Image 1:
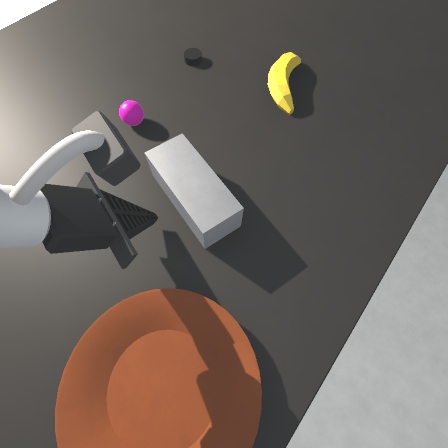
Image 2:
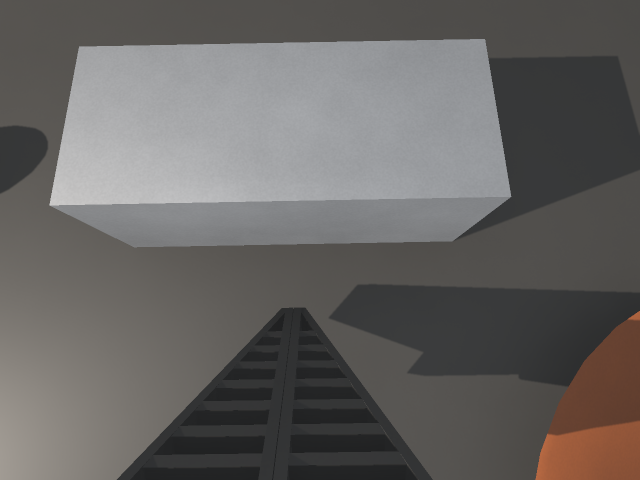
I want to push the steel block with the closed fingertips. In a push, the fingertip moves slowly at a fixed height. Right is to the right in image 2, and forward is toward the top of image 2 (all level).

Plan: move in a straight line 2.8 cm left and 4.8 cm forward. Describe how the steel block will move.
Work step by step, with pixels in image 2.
The push goes from (294, 320) to (227, 198).
In image 2, it goes mostly up.
The center of mass is at (288, 155). Projected to the push's height, it's at (290, 169).
The push's line passes left of the center of mass.
Pushing up, left of the center of mass, turns it clockwise.
Answer: It slides, and turns clockwise by about 15° (seen from above).
